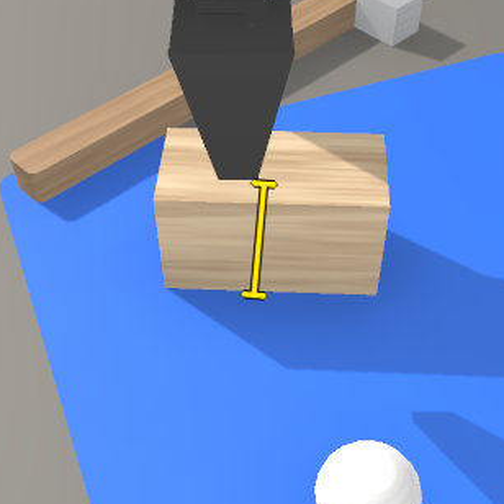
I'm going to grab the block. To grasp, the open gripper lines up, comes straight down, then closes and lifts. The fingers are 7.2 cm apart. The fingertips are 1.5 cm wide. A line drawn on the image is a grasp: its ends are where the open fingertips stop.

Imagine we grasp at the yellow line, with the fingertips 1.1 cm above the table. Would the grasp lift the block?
Yes
